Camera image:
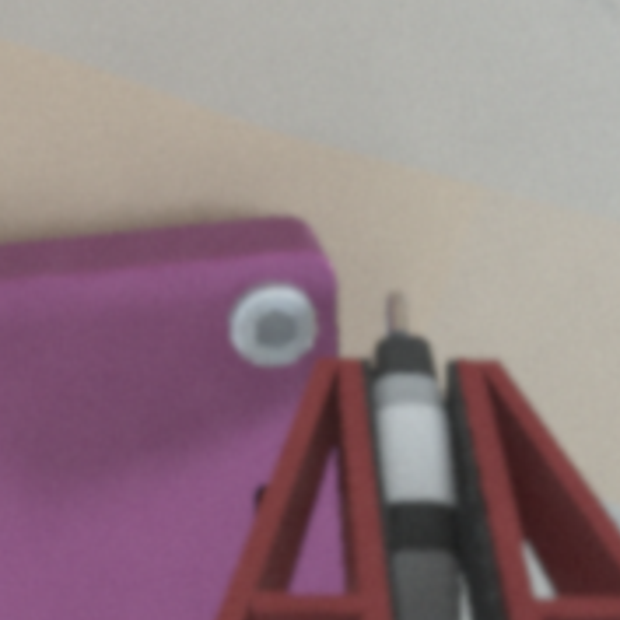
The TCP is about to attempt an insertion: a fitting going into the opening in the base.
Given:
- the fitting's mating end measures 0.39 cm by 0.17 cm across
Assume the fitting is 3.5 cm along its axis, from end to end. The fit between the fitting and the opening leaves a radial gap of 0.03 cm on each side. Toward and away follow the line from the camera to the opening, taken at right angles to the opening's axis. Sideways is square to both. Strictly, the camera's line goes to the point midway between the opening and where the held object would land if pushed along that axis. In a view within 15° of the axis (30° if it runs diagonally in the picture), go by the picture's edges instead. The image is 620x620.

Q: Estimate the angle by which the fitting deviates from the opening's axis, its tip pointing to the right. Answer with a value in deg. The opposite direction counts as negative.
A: 17
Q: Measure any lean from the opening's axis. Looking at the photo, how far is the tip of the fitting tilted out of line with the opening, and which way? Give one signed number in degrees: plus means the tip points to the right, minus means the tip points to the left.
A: 17°
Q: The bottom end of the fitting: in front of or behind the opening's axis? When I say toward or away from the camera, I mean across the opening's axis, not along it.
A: in front
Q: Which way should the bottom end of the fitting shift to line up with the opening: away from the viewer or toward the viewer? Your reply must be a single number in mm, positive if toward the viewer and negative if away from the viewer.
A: -12.8
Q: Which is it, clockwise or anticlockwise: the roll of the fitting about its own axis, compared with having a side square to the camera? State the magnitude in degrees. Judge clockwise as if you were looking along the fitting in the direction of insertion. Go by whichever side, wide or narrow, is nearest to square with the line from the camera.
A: clockwise, 7°
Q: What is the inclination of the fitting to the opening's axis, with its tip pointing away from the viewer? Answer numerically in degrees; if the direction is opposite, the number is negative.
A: -22
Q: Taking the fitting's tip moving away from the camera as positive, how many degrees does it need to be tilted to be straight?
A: 22°
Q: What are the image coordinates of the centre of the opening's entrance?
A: [267, 507]
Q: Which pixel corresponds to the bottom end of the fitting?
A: [395, 305]
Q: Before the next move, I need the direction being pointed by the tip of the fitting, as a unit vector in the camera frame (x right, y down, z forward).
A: [0.02, -0.71, 0.71]
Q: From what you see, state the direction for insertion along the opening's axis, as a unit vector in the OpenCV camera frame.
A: [-0.12, -0.31, 0.94]
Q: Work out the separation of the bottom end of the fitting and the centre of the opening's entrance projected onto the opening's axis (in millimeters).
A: 1.2 mm
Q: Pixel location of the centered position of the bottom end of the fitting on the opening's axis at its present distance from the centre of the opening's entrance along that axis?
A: [269, 514]
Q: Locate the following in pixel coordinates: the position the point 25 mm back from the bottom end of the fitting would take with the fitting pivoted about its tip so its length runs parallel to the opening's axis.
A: [480, 450]
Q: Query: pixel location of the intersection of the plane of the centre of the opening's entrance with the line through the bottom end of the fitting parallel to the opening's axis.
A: [392, 300]
